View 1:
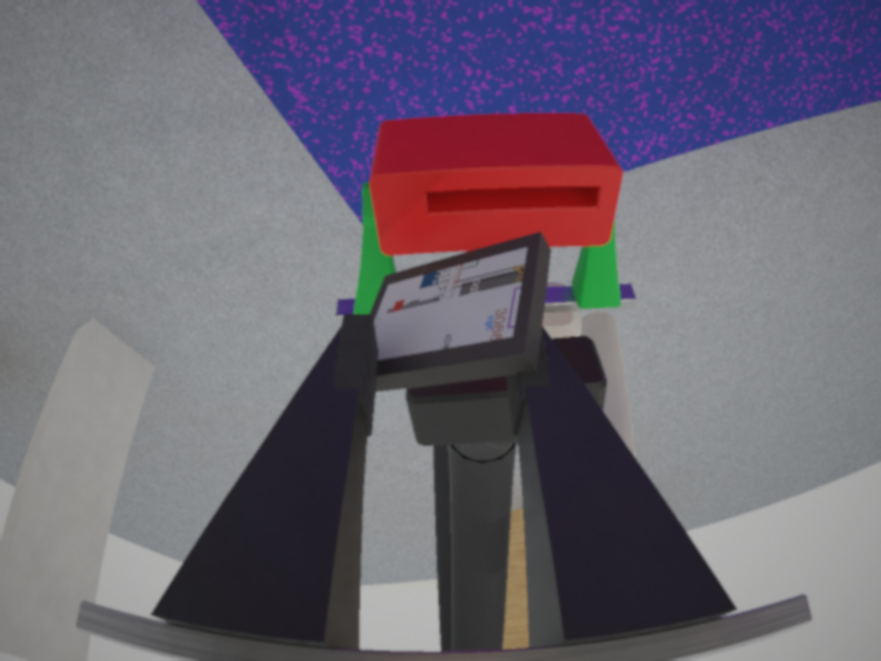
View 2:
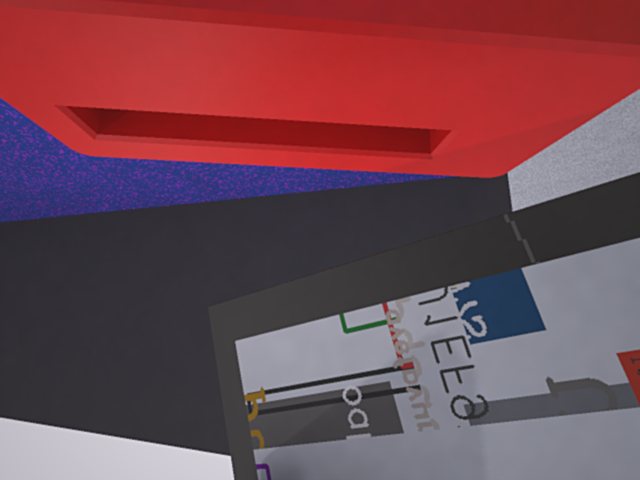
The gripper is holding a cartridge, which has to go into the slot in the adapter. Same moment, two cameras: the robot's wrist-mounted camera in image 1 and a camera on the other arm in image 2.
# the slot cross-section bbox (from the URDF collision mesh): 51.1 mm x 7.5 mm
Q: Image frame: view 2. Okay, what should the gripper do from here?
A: Swing the cartridge's rear end 15 deg left and 2 deg to the far side, pivoting on its leading end. Twist it 28 deg clockwise, as seen from its rear end. Shift the cartridge 17.4 mm left and 6.8 mm to the far side. Then push it straight in.

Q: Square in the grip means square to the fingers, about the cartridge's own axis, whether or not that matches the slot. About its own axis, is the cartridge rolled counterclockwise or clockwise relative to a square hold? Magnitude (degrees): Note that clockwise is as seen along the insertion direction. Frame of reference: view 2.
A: counterclockwise, 31 deg
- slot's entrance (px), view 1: (514, 199)
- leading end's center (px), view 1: (462, 262)
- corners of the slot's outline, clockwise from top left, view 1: (426, 193), (600, 187), (596, 208), (428, 214)
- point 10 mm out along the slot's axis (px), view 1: (519, 219)
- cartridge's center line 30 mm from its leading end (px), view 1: (437, 350)
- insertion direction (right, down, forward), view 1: [-0.03, -0.75, 0.66]
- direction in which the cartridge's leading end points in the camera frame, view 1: [0.22, -0.78, 0.58]
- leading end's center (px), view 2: (405, 249)
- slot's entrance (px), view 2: (267, 135)
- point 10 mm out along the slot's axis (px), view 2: (263, 202)
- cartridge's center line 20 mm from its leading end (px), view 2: (469, 450)
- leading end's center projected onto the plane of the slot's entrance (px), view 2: (401, 108)
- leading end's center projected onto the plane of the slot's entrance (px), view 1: (458, 225)
